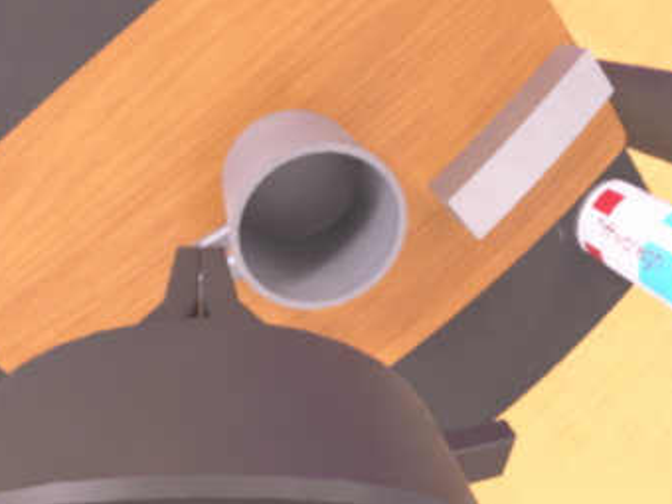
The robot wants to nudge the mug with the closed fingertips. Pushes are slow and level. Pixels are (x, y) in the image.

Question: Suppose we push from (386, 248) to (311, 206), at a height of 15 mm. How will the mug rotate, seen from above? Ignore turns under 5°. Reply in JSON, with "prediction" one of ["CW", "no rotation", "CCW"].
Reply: {"prediction": "no rotation"}
